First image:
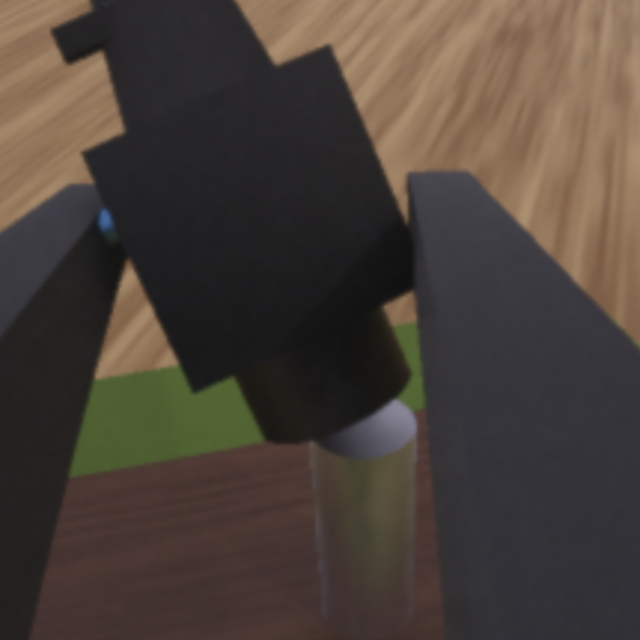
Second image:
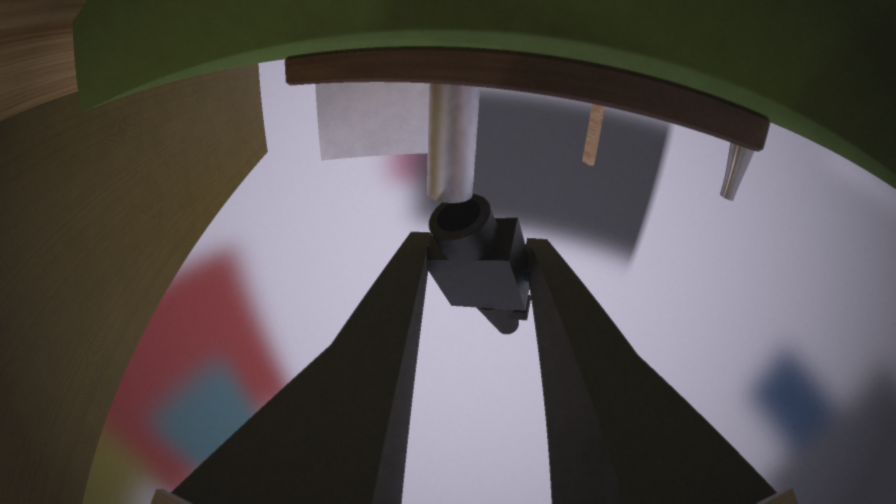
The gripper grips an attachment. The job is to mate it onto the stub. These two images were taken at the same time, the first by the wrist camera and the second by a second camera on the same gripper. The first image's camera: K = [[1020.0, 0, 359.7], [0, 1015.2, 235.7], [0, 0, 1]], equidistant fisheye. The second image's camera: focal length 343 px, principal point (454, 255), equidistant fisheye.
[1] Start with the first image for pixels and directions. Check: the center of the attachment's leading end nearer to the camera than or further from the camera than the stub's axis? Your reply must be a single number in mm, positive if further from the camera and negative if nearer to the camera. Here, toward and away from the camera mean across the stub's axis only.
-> -2
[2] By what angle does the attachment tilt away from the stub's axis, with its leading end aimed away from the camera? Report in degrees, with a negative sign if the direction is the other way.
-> -17
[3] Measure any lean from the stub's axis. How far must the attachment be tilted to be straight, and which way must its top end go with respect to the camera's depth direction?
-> 17 degrees, top end toward the camera
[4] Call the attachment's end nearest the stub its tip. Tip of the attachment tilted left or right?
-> Right
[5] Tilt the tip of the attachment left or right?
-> Left
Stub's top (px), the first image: (362, 425)
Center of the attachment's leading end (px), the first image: (337, 404)
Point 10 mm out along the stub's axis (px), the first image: (360, 343)
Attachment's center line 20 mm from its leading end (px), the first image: (252, 217)
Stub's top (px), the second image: (449, 193)
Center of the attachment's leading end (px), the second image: (458, 214)
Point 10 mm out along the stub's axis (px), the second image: (448, 229)
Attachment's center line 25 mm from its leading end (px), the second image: (485, 275)
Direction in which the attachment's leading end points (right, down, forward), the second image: [-0.33, -0.62, -0.71]
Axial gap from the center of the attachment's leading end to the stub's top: 4 mm
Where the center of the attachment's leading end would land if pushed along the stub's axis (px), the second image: (459, 197)
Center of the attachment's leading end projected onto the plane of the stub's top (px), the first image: (339, 439)
